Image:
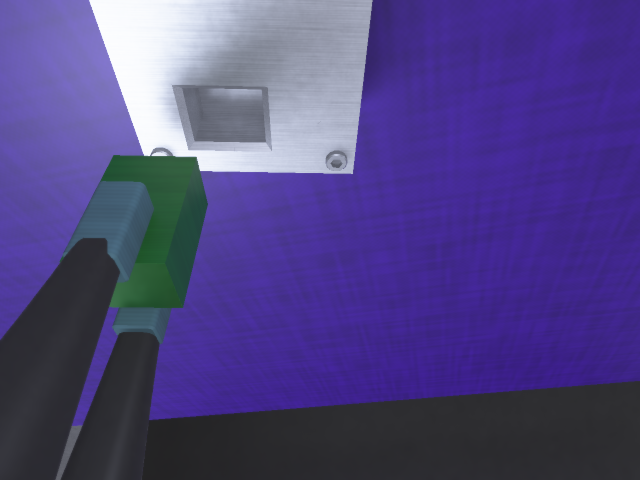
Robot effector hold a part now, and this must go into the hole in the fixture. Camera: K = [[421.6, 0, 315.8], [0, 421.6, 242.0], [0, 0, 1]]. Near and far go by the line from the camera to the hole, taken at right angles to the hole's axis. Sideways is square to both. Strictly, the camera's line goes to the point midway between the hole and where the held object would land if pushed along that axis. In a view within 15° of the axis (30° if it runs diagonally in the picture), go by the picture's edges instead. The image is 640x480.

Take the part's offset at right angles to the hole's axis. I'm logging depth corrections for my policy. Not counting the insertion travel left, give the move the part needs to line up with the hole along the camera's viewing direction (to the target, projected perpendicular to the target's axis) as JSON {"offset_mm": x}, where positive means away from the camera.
{"offset_mm": -10.8}
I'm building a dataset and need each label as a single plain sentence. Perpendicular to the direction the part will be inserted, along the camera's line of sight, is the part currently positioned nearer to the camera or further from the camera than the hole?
It is positioned further from the camera.
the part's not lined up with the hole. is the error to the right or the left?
to the left
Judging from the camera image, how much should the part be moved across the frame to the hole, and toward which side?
10.6 mm toward the right
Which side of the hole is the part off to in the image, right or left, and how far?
Left, 10.6 mm
